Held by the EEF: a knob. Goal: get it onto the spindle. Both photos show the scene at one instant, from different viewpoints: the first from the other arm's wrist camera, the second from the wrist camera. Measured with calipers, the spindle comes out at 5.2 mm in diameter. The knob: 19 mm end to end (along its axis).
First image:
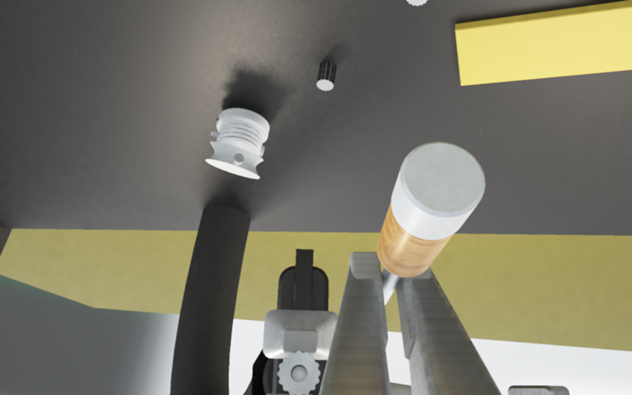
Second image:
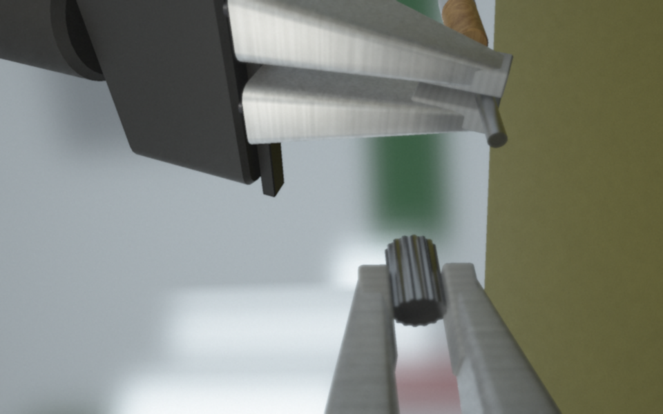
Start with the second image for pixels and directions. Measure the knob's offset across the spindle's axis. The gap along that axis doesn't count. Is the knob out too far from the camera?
Yes
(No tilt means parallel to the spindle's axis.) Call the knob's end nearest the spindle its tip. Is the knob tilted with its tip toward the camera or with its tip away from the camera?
It's tilted 3° with its tip toward the camera.
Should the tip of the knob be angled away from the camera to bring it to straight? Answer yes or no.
yes
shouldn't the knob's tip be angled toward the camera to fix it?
no
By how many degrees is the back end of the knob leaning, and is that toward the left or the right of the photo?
2°, toward the right.
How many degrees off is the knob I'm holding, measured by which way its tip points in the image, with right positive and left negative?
-2°
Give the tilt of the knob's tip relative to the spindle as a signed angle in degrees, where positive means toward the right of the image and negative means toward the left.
-2°
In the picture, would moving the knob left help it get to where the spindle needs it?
No
